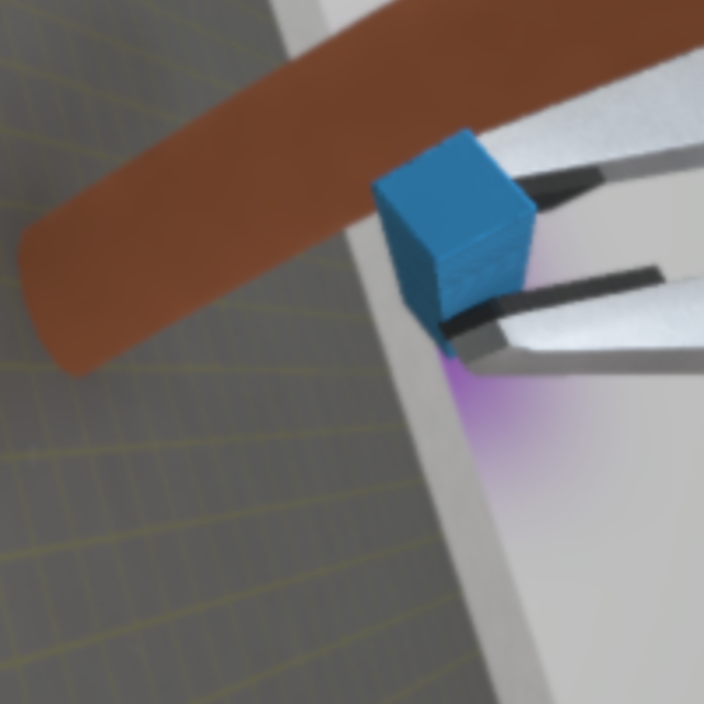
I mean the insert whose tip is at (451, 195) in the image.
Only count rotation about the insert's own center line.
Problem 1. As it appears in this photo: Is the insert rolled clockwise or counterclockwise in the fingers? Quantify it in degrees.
10.2 degrees counterclockwise
